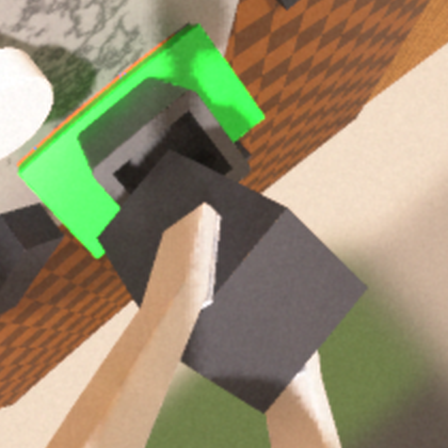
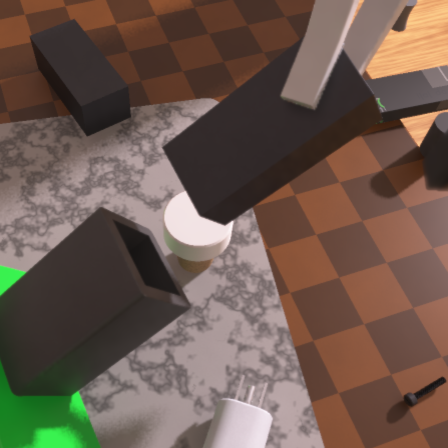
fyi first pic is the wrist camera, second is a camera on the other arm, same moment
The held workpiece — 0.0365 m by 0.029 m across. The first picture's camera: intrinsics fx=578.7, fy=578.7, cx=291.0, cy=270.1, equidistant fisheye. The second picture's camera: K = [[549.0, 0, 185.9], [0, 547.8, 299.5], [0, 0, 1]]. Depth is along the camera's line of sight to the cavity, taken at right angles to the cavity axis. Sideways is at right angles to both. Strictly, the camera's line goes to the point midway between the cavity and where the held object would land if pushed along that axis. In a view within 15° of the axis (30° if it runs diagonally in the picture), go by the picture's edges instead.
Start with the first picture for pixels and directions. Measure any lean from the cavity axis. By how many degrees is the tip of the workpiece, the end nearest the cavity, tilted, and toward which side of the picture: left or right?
4° to the left

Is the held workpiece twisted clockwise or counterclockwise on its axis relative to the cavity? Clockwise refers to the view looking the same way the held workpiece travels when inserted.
Counterclockwise

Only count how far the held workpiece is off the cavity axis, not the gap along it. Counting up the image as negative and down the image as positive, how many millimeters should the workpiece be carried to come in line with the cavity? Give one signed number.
-6.8 mm

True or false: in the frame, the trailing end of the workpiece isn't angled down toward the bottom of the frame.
True

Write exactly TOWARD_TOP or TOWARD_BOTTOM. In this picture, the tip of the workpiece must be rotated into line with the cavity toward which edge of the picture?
TOWARD_TOP
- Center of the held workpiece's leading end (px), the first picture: [164, 220]
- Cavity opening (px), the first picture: [174, 170]
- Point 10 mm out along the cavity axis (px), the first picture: [180, 176]
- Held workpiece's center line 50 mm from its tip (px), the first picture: [219, 269]
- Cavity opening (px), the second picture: [147, 258]
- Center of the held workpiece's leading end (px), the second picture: [194, 188]
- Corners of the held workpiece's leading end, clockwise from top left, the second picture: [161, 147], [190, 163], [224, 226], [199, 216]
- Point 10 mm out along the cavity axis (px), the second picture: [163, 245]
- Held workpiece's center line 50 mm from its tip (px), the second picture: [288, 119]
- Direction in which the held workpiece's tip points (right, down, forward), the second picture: [-0.78, 0.50, 0.37]
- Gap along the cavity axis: 36.0 mm
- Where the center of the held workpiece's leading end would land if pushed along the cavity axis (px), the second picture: [136, 236]
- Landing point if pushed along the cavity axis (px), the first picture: [144, 192]

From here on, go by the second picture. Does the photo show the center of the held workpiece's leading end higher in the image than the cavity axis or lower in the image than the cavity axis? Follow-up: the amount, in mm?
Higher, 11.2 mm

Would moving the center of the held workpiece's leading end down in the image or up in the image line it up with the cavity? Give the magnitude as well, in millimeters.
Down, 11.2 mm

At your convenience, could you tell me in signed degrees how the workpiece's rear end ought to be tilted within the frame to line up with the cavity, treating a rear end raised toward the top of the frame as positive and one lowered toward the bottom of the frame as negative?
+4°

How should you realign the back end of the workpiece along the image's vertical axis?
Tilt it up
